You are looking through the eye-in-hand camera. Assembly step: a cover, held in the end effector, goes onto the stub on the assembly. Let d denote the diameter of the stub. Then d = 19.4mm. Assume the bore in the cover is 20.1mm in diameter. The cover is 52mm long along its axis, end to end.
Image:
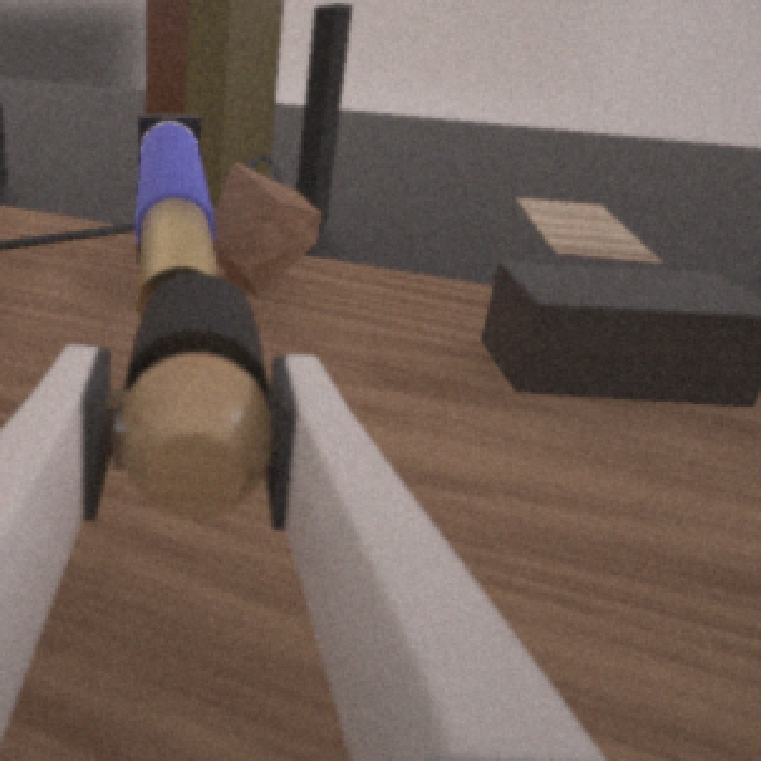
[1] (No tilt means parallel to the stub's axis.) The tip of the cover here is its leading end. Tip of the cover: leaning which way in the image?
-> Right
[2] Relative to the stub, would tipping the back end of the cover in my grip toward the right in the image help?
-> Yes
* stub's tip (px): (180, 306)
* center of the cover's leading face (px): (197, 325)
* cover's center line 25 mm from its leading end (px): (196, 382)
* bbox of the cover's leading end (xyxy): [142, 272, 254, 375]
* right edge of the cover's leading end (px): (254, 321)
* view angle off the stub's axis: 27°
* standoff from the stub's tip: 9.0 mm
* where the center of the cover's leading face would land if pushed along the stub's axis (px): (195, 306)
